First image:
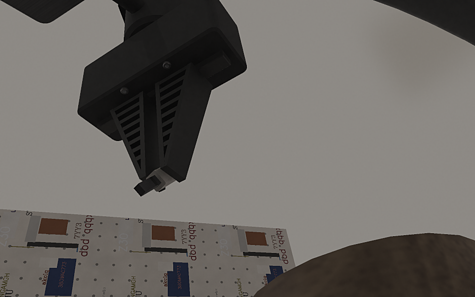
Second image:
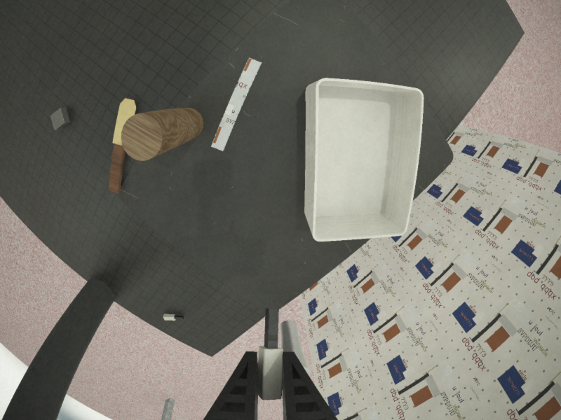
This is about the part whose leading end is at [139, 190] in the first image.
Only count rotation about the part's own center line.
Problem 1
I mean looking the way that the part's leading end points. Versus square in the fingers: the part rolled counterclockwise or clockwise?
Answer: clockwise
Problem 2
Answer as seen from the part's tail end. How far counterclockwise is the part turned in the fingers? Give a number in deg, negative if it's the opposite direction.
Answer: -15.8
